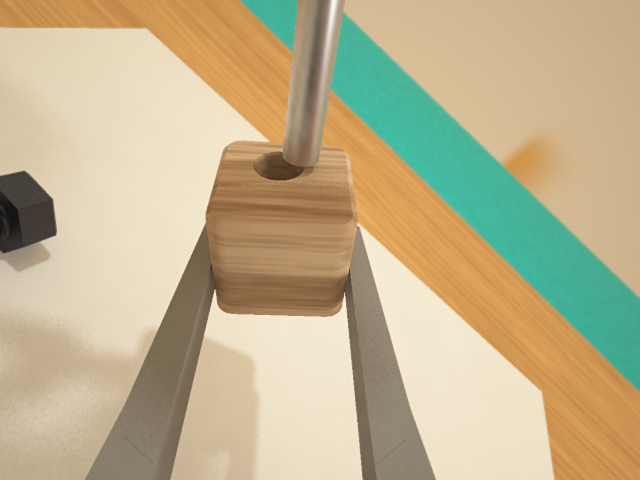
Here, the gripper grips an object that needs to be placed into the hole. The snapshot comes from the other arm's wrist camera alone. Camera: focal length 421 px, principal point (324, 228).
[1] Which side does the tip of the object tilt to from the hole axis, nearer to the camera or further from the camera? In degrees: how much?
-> nearer, 4°
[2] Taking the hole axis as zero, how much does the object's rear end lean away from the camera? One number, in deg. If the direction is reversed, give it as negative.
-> 4
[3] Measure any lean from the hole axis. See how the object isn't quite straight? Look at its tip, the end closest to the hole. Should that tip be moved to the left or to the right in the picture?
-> Right
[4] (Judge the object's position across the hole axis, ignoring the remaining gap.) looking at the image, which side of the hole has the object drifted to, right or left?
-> right
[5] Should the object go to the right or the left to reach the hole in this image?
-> The left
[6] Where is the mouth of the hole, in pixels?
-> (279, 165)
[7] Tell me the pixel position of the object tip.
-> (300, 157)
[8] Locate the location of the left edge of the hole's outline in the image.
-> (253, 164)
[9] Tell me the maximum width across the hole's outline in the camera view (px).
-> 51 px
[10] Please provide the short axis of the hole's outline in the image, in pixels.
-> 29 px
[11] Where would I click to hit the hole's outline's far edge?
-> (280, 151)
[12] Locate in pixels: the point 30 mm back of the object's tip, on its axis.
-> (316, 41)
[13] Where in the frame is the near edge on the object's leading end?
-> (300, 166)
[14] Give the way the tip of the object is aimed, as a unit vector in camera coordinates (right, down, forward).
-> [-0.15, 0.78, 0.61]
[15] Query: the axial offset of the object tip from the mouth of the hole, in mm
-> 3 mm
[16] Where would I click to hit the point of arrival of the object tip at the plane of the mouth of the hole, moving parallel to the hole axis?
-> (300, 166)
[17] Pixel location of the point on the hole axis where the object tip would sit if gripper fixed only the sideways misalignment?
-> (279, 156)
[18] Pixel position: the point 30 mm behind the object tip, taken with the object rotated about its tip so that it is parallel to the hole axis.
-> (307, 43)
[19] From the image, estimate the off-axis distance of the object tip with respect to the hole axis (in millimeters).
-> 6 mm
